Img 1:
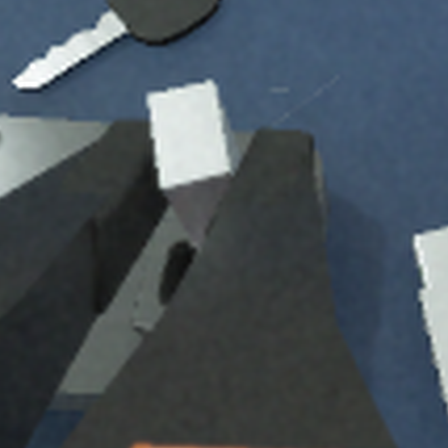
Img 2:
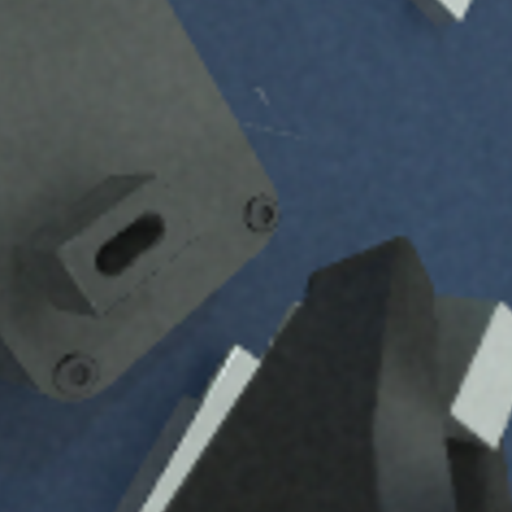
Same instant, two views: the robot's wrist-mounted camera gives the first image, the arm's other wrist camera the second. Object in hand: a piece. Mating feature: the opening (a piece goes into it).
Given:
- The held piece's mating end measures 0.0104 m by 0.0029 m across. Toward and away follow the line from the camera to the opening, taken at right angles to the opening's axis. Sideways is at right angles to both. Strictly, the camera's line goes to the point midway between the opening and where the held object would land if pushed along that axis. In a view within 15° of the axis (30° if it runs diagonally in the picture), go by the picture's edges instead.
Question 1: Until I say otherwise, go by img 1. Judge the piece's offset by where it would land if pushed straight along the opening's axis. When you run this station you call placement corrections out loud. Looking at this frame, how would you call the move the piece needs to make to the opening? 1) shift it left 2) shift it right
1
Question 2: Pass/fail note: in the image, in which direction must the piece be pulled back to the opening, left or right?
Left
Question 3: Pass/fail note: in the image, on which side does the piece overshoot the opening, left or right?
Right
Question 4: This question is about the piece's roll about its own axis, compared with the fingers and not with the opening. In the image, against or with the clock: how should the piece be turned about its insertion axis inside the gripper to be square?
with the clock
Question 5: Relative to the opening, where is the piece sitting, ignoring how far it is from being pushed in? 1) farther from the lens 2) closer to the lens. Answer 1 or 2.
2
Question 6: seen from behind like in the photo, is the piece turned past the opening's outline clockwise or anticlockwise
anticlockwise
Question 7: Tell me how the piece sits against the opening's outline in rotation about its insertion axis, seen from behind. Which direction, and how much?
Counterclockwise, 19 degrees
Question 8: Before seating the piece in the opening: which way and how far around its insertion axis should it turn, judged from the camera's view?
clockwise 19°
